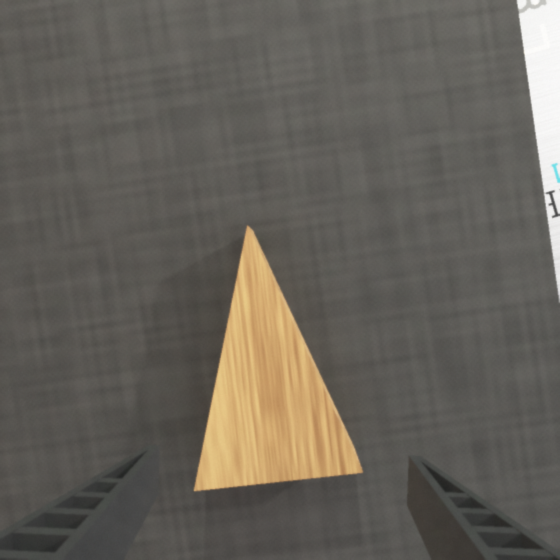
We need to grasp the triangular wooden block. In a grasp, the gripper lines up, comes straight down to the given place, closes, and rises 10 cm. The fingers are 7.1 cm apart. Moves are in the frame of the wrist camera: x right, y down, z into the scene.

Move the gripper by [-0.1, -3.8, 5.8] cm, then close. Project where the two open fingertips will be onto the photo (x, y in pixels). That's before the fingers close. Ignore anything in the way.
[193, 320] and [367, 326]

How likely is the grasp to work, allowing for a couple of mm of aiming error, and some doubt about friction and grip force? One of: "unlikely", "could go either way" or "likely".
likely

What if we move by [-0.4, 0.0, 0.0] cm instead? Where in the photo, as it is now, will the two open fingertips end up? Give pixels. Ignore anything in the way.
[144, 469] and [392, 480]

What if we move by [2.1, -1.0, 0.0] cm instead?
[230, 436] and [480, 446]

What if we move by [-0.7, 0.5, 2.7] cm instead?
[159, 452] and [366, 460]
